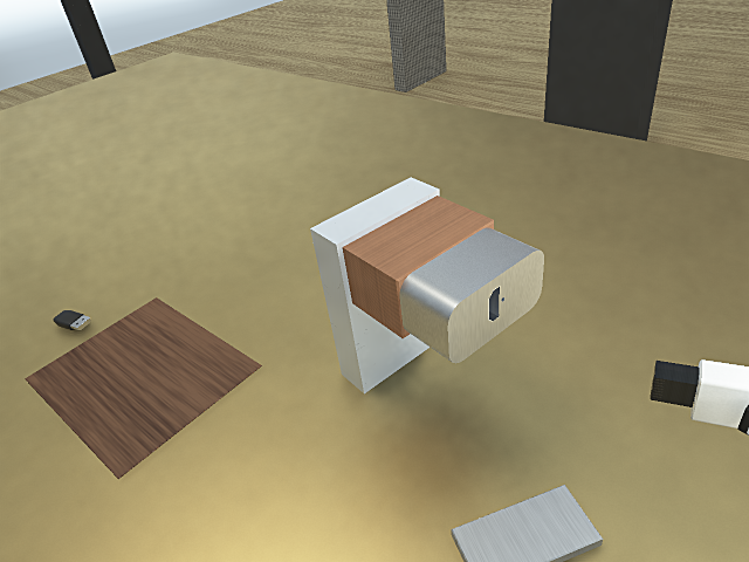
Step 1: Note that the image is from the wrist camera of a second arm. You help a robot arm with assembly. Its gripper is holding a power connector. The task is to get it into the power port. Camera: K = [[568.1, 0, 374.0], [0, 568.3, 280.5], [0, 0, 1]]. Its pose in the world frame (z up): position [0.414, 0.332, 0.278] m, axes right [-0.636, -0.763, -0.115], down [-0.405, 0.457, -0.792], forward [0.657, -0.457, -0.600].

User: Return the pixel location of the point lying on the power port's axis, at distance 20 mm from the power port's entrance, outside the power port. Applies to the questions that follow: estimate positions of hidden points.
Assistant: [525, 323]
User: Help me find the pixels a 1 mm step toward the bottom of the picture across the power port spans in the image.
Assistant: 2.0
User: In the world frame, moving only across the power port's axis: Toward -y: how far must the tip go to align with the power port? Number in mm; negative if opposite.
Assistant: -5.4
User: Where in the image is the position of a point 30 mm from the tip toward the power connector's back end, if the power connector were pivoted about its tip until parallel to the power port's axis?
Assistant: [727, 423]
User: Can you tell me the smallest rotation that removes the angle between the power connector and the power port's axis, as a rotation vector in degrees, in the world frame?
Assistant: [0, -3, -26]
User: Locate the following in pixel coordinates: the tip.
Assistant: [652, 382]
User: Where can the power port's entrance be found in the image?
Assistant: [494, 305]
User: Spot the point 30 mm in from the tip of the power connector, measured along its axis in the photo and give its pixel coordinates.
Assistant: [735, 397]
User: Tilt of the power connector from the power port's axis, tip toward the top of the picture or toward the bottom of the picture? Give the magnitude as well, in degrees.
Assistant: Down, 21°
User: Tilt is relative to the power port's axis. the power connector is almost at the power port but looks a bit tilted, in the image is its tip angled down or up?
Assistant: its tip is angled down.
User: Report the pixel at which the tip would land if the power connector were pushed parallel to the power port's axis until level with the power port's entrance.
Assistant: [501, 299]
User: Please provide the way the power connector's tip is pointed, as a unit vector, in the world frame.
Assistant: [0.89, 0.44, -0.06]
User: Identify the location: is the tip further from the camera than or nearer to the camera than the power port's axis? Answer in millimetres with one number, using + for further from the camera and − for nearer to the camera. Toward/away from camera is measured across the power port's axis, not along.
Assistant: 3.4
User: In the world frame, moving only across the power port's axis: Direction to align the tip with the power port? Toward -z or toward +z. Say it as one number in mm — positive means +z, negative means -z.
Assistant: -0.3
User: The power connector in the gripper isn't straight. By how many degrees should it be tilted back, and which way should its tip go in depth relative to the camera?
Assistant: 16°, tip away from the camera
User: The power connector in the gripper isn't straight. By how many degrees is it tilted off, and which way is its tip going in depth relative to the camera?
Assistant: 16°, tip toward the camera
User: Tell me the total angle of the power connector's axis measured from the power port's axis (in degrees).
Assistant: 27°
